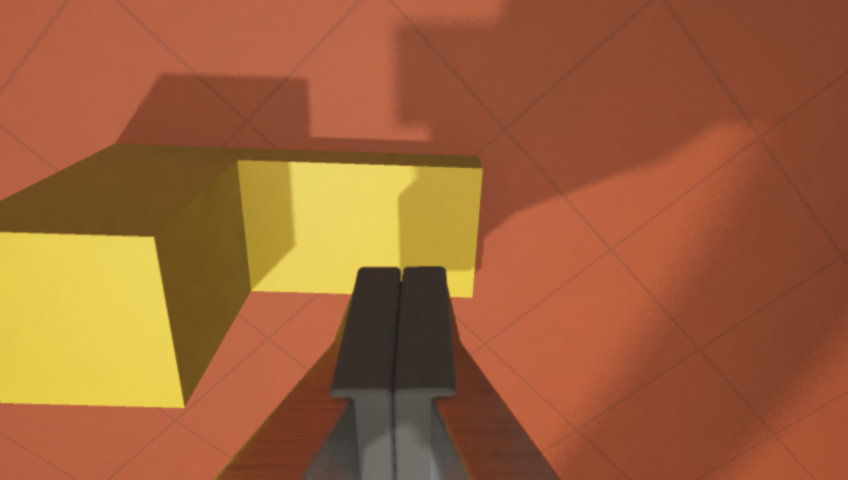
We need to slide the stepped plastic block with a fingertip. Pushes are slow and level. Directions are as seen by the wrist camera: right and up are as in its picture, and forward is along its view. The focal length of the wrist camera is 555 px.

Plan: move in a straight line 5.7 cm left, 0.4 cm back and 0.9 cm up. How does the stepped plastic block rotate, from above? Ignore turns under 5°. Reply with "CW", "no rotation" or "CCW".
no rotation

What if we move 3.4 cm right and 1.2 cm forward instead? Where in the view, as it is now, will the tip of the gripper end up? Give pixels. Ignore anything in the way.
(540, 303)

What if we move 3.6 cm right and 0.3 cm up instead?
(558, 295)
